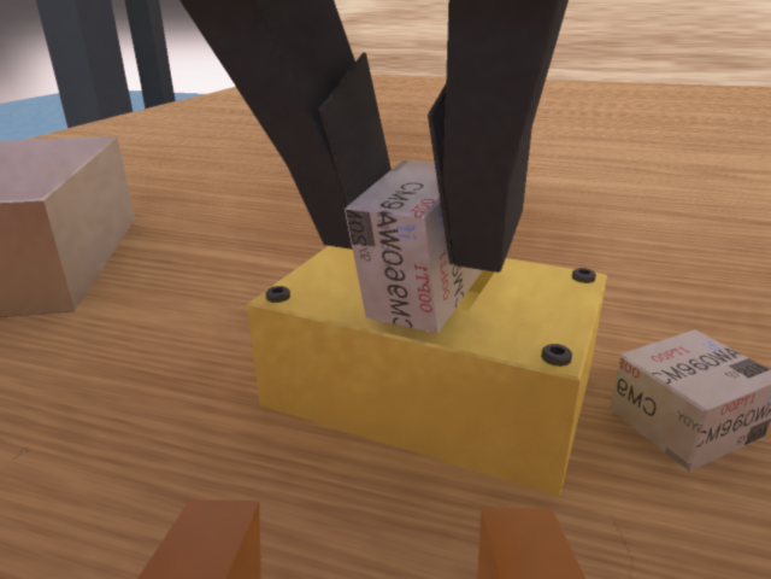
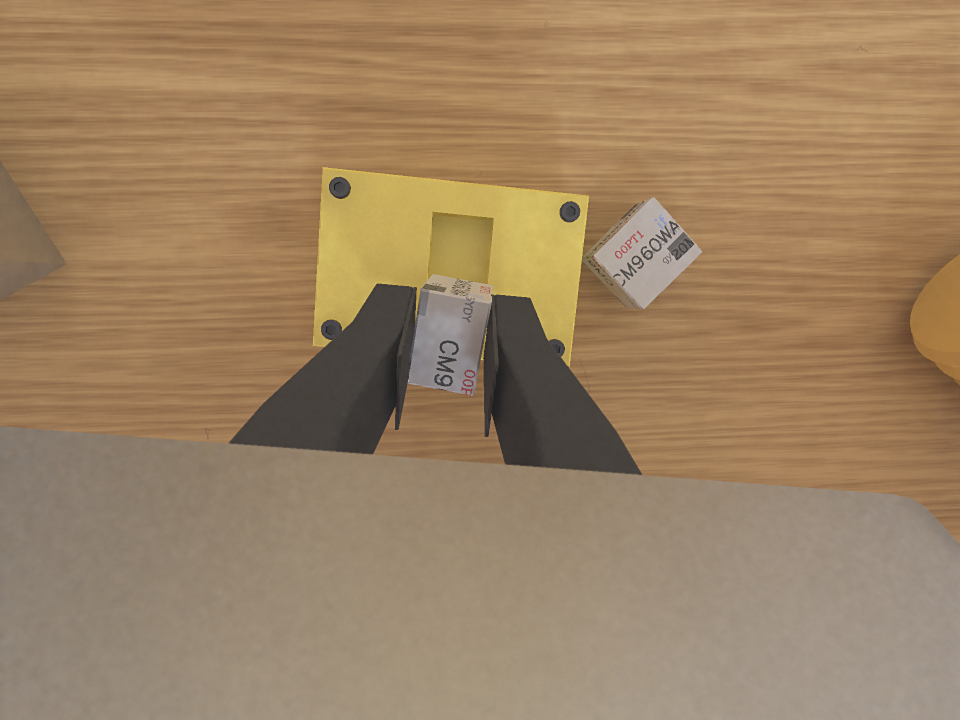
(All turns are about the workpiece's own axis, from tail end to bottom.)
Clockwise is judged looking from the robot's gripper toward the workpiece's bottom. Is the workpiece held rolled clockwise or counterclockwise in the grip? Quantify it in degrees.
clockwise, 4.8°
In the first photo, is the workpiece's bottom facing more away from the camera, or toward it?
away
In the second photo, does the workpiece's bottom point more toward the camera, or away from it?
away
